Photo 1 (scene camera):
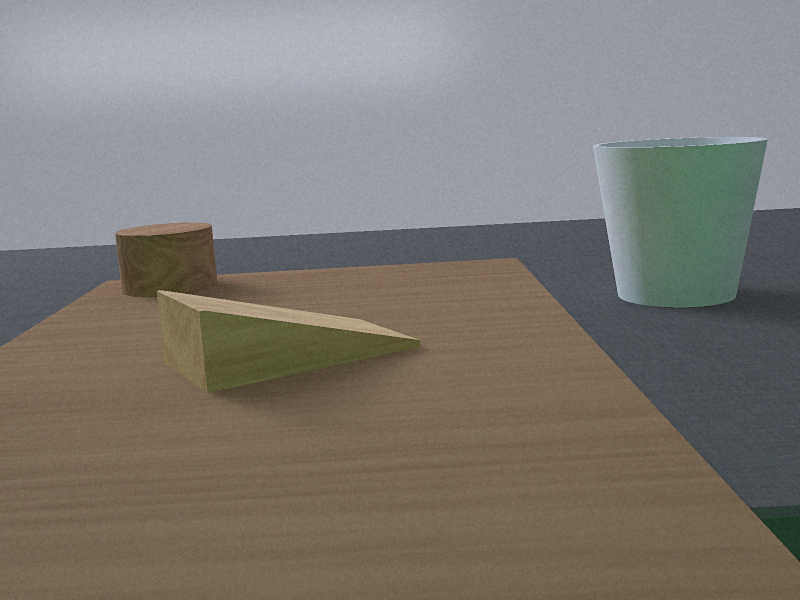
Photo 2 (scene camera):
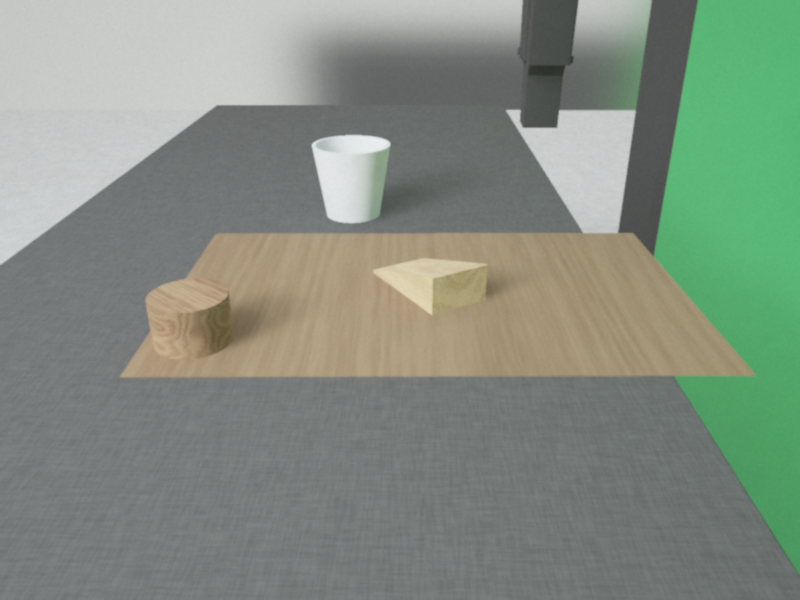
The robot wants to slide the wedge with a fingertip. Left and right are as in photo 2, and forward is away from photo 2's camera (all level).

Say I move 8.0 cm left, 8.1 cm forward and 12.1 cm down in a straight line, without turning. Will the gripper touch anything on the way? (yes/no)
no
